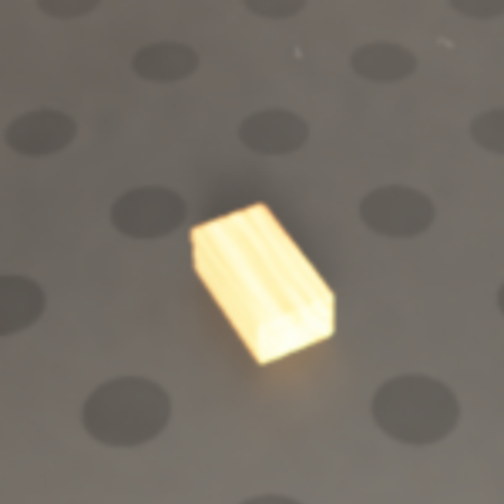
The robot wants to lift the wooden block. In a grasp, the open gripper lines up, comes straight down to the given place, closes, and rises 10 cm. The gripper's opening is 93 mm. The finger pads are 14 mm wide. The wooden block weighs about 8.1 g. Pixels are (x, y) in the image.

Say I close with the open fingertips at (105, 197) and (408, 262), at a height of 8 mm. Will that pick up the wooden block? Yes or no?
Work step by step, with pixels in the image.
Way in: clear.
The fingers overlap it by 8 mm from their tips.
They meet a corner or a slope.
That's too steep for friction to hold.
Answer: No
